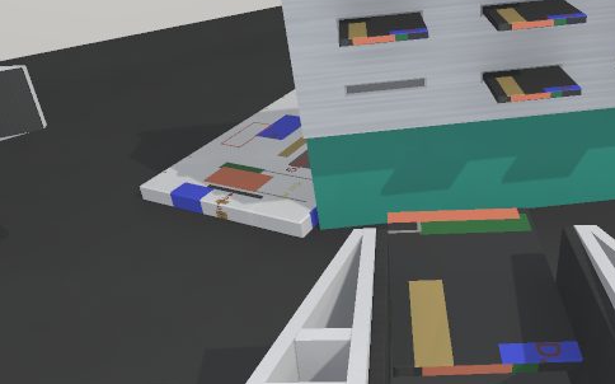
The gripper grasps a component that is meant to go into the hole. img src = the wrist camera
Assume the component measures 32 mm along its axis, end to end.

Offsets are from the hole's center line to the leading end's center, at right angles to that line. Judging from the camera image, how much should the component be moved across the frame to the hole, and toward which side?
9 mm toward the left
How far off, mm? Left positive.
-9 mm
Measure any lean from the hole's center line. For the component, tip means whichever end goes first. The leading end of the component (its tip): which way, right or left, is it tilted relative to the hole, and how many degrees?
Right, 3.4°
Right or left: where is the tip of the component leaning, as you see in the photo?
right
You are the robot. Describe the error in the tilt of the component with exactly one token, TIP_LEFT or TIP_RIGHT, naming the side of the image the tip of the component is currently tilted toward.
TIP_RIGHT
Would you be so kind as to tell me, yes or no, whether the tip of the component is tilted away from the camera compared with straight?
No
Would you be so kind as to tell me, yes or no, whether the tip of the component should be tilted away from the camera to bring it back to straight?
Yes
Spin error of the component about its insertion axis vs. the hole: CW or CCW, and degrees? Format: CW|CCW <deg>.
CW 2.9
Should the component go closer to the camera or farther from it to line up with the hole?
Farther
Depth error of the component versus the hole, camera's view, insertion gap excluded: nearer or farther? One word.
nearer
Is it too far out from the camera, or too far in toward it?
Too far in toward the camera, 8 mm.
